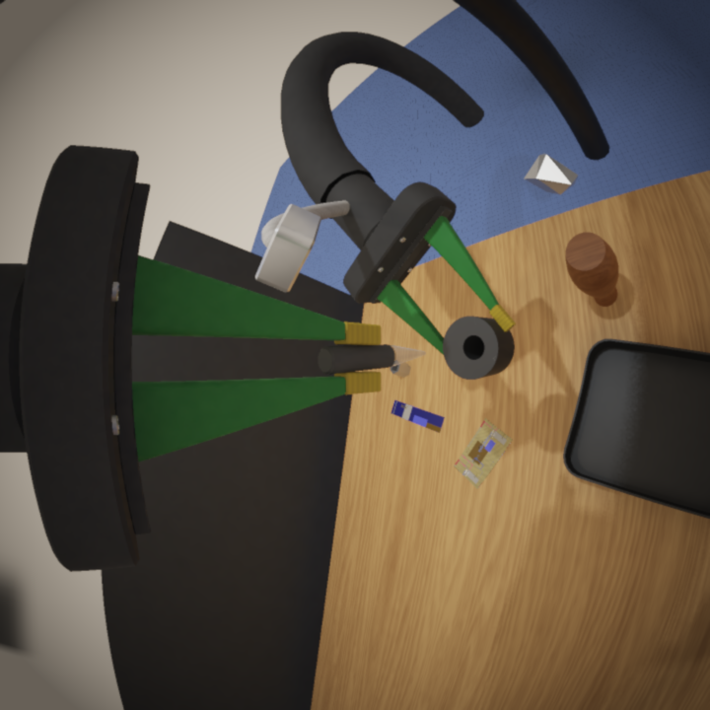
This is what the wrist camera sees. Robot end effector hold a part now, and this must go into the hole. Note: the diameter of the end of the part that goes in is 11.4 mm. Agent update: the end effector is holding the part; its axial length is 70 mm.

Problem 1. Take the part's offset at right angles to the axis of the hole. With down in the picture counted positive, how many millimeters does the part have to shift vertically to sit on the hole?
-1.4 mm
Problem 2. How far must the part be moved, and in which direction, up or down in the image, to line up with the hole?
1.4 mm up
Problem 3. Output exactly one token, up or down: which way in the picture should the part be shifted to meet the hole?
up
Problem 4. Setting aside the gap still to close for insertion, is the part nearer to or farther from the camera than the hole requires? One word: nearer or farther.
nearer
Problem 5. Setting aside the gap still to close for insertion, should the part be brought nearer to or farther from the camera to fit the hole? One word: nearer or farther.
farther
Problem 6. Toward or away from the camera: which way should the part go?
Away from the camera
